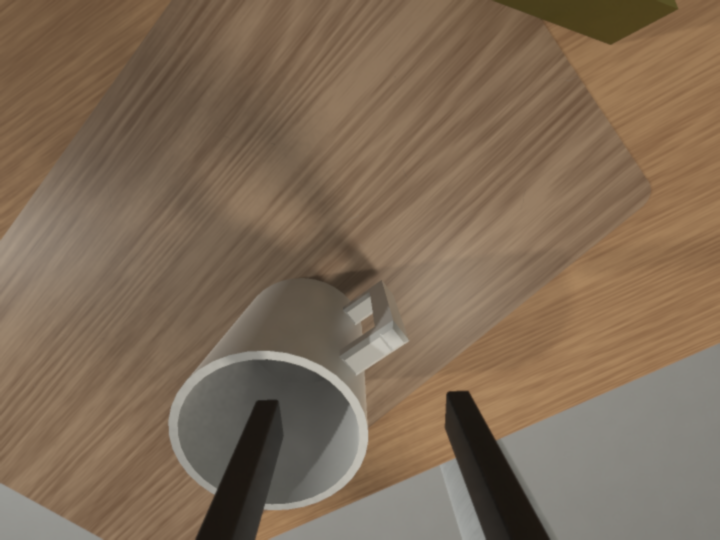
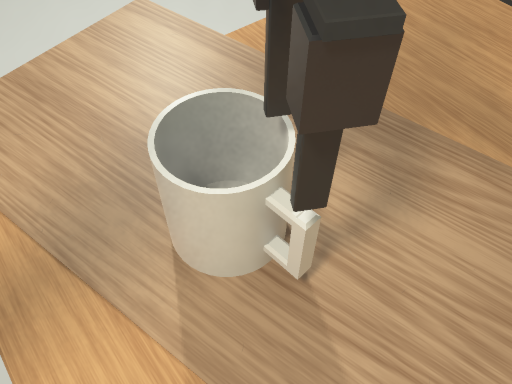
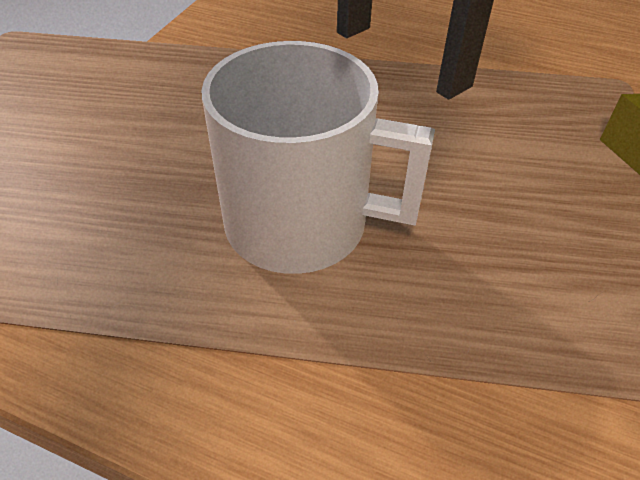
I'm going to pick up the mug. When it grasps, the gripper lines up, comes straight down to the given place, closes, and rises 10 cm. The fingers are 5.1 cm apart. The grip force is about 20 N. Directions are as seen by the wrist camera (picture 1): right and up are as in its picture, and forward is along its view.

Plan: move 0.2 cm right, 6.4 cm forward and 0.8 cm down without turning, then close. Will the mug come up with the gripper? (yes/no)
yes
